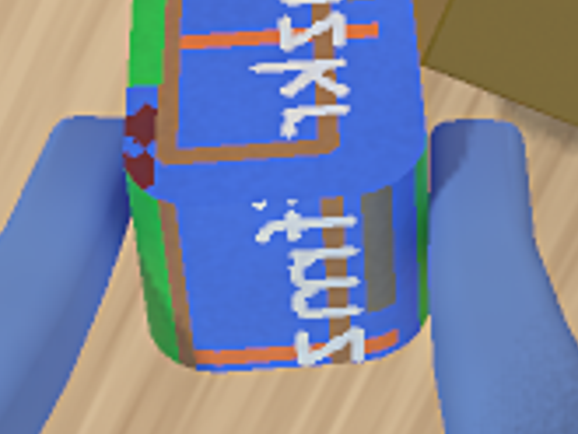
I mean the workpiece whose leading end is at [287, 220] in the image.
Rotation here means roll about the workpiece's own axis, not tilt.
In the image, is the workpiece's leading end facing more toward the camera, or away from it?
away
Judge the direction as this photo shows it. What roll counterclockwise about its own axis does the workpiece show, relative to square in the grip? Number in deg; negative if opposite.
4.8
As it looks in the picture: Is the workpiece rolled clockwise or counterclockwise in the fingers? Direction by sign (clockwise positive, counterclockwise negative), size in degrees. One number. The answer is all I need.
-4.8
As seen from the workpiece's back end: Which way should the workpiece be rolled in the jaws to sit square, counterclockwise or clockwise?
clockwise
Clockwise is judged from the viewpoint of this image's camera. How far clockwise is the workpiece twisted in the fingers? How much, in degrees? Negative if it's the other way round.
-4.8
